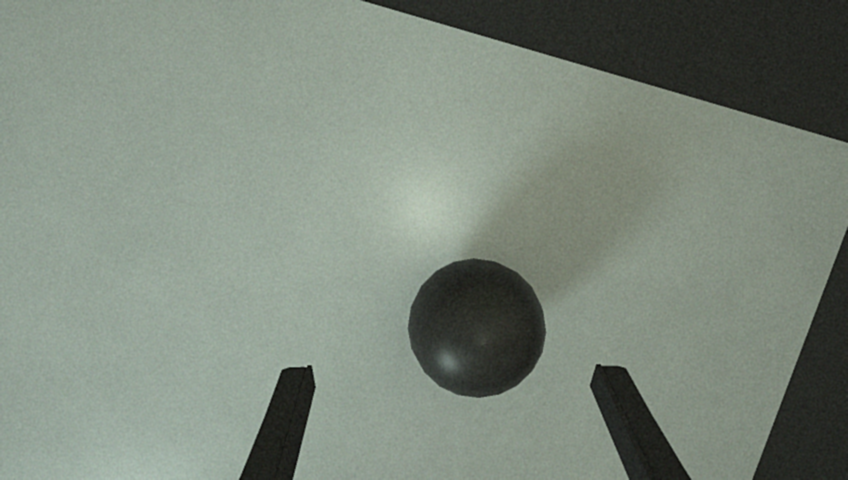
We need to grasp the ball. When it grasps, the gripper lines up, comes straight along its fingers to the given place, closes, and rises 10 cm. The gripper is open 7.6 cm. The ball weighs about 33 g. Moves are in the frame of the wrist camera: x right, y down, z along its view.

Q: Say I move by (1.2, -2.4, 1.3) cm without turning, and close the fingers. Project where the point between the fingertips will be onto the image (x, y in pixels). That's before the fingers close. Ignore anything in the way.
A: (491, 281)

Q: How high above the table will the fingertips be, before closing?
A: 4.2 cm

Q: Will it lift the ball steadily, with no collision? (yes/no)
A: no

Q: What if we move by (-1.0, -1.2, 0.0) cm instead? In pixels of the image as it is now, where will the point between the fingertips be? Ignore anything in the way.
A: (416, 332)

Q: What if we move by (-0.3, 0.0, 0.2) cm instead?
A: (444, 372)

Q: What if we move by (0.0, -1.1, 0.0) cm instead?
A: (453, 335)

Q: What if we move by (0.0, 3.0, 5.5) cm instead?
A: (444, 408)

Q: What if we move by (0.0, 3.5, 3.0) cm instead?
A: (447, 449)

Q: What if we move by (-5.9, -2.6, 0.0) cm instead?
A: (237, 279)

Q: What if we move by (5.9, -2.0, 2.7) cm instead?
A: (623, 289)

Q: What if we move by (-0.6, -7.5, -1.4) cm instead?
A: (434, 82)
